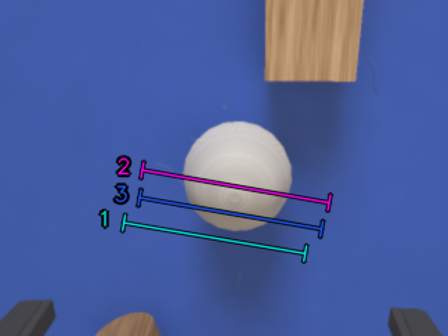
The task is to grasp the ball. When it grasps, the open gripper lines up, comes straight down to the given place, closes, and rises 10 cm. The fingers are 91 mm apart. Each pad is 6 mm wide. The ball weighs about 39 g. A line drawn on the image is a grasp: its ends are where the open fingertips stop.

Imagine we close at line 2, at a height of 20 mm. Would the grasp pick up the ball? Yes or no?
Yes
